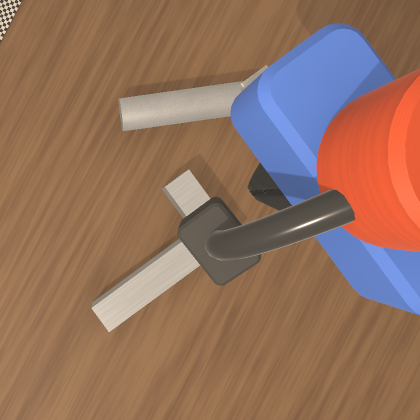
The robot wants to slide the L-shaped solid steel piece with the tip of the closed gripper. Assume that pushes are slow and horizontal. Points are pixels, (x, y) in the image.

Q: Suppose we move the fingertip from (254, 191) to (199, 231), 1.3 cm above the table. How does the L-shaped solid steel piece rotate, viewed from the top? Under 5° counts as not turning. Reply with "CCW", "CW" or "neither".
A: neither
